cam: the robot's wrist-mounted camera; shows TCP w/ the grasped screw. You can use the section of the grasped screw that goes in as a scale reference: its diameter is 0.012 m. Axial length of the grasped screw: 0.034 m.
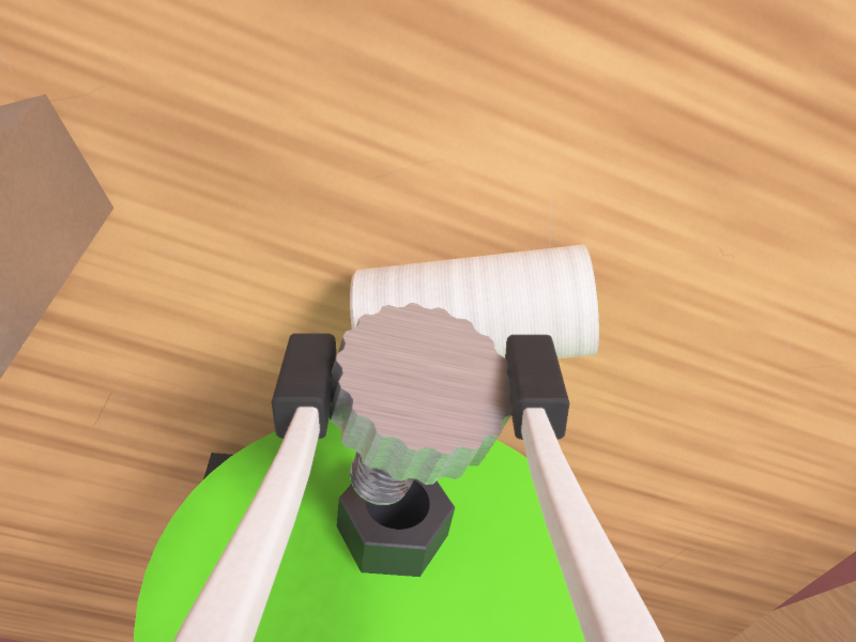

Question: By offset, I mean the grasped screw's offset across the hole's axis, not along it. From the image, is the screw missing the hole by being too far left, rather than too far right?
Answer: Yes
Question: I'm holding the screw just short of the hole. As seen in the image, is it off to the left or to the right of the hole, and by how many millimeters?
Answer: To the left, 4.2 mm
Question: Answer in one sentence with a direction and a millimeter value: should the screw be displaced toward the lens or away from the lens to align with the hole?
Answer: It should be displaced 5.2 mm away from the lens.
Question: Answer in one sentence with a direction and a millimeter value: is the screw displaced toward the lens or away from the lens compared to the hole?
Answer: It is displaced 5.2 mm toward the lens.
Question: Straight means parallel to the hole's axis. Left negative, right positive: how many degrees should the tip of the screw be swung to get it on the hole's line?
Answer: 9°
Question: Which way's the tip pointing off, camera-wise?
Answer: Away from the camera.
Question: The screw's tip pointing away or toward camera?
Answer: away
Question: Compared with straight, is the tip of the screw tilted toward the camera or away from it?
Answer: The tip is tilted 8° away from the camera.
